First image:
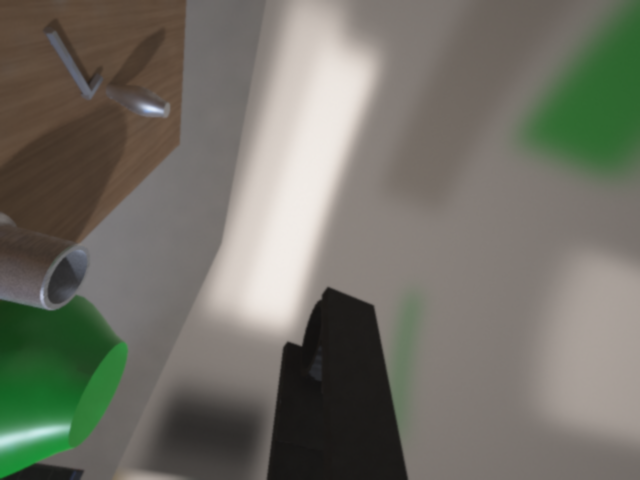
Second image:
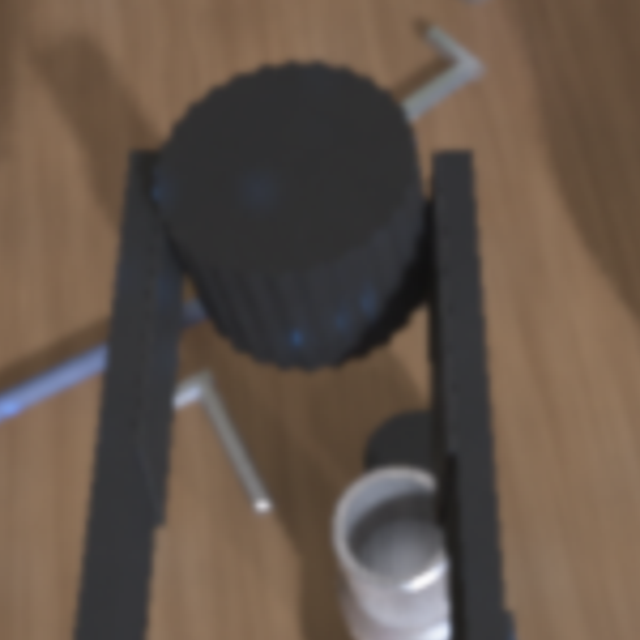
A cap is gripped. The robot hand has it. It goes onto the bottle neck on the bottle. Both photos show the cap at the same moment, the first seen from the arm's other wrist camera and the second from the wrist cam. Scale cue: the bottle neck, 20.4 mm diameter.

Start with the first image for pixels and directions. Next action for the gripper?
It's lined up and straight, so slide it straight on.
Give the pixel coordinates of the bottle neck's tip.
(68, 276)
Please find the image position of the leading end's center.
(311, 336)
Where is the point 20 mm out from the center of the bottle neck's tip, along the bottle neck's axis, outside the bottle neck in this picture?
(138, 293)
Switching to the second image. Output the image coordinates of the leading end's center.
(315, 266)
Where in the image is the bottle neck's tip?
(395, 526)
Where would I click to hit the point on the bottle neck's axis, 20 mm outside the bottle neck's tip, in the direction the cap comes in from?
(379, 475)
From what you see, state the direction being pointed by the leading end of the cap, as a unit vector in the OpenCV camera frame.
[0.15, 0.54, 0.83]
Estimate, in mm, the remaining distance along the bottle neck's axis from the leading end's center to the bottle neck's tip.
76.7 mm
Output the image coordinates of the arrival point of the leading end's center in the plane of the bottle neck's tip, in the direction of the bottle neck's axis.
(395, 526)
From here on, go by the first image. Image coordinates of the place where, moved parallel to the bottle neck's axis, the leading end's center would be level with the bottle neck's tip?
(68, 276)
